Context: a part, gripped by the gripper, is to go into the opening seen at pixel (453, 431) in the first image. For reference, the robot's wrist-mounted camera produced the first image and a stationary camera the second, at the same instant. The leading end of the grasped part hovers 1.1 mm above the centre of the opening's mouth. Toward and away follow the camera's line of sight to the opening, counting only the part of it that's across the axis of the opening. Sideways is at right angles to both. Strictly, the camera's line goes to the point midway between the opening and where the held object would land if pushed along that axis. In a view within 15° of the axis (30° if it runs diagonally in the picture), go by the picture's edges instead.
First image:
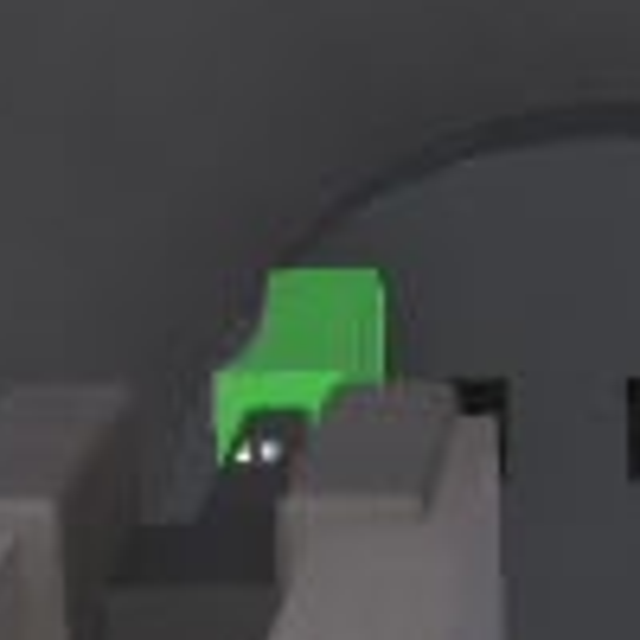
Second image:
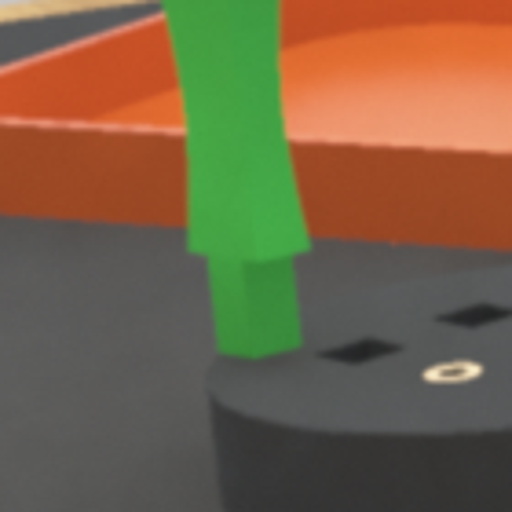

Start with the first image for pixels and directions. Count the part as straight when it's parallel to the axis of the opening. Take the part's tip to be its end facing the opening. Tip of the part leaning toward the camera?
No
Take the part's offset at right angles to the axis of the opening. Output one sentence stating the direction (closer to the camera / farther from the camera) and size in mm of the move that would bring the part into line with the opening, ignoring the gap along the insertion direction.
Move it 4.9 mm farther from the camera.
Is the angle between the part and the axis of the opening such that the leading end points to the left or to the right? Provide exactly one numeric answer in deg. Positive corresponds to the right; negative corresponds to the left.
-1
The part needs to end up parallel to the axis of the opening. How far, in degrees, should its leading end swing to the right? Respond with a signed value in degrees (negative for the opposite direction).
1
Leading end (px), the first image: [339, 330]
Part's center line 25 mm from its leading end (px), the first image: [309, 408]
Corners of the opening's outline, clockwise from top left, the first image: [400, 382], [504, 381], [507, 480], [403, 482]
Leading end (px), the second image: [260, 349]
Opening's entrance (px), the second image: [361, 351]
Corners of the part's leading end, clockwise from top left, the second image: [218, 352], [267, 340], [301, 346], [253, 359]
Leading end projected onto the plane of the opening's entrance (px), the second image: [261, 358]
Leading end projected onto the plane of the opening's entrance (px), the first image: [340, 326]
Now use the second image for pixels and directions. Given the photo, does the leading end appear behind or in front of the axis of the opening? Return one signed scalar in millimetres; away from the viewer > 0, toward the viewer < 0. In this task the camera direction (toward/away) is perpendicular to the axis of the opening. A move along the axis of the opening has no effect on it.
2.2
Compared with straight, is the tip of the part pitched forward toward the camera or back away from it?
The tip is pitched forward toward the camera.
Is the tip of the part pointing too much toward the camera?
Yes
